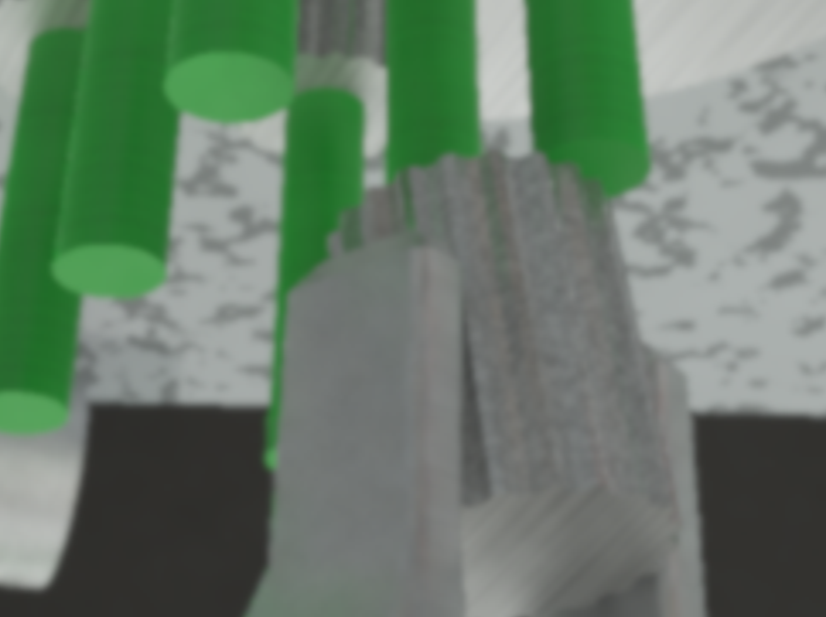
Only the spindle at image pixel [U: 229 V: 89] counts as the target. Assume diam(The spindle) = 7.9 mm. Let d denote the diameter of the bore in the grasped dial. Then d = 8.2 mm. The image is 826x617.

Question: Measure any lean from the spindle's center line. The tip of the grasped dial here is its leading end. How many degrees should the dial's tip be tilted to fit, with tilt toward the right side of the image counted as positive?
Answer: 6°
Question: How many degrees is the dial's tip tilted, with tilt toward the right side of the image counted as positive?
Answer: -6°
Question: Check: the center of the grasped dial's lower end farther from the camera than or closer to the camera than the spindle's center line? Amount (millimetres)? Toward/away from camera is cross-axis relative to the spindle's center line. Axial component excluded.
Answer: farther, 15.2 mm
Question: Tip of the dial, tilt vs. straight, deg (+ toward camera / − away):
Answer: -3°
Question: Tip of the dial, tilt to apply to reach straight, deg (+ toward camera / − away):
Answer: 3°
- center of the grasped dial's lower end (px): (471,232)
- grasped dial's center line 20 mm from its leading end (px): (516,519)
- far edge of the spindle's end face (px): (232,124)
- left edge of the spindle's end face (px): (164,88)
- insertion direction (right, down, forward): [-0.03, -0.75, 0.66]
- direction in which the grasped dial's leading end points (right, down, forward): [-0.15, -0.71, 0.69]
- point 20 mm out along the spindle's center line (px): (206,401)
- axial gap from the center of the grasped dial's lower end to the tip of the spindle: 1.2 mm
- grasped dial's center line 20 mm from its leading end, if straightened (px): (479,528)
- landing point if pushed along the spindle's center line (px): (471,215)
